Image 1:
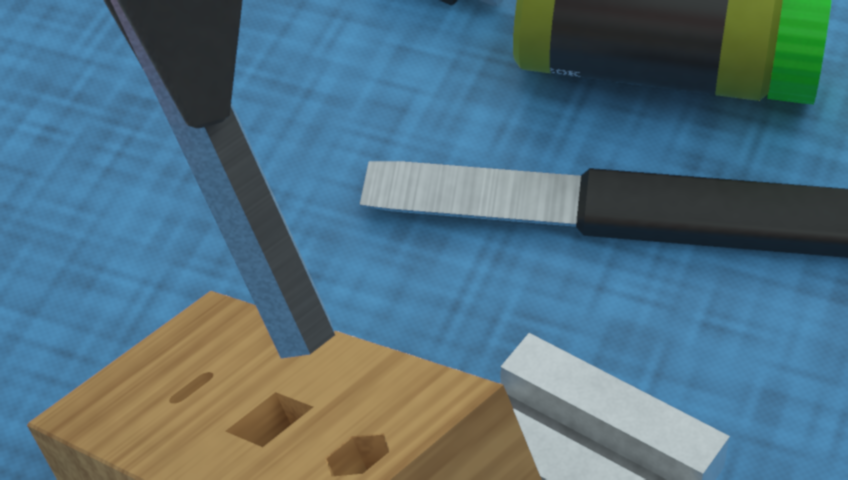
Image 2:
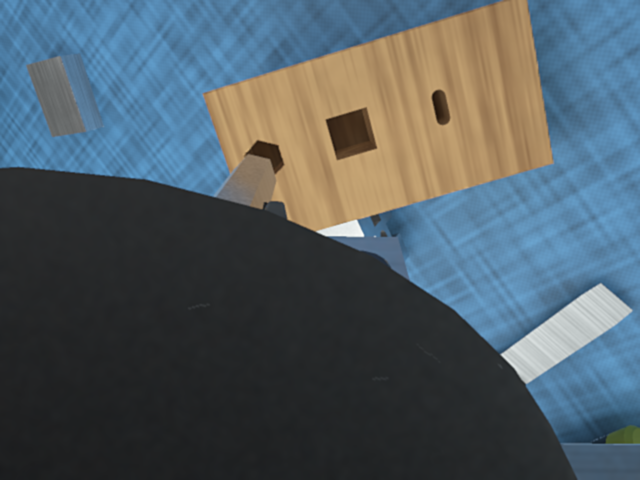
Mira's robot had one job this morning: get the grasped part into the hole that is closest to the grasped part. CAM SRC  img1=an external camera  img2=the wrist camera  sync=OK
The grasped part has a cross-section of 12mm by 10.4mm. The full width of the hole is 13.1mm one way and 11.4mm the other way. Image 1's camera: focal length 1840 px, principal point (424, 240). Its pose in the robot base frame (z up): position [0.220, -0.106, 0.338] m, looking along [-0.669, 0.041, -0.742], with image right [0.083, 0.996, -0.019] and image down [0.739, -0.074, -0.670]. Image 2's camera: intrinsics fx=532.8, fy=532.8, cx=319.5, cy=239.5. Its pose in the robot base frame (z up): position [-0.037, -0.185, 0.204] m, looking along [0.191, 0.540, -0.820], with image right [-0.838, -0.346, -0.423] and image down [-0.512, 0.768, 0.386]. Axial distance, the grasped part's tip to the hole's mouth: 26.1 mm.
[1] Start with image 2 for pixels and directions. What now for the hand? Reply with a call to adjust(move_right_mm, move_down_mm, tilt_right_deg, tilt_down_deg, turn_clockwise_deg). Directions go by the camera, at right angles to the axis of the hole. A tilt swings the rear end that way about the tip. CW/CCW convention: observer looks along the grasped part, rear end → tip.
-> adjust(0.3, -0.2, -1, 0, 0)
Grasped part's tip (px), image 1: (306, 339)
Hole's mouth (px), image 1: (357, 454)
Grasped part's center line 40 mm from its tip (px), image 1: (215, 145)
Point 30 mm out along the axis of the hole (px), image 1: (296, 321)
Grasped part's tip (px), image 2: (254, 175)
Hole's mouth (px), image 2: (264, 160)
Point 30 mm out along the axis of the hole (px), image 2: (254, 177)
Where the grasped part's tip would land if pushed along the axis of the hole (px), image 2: (263, 160)
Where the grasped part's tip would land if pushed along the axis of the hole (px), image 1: (358, 454)
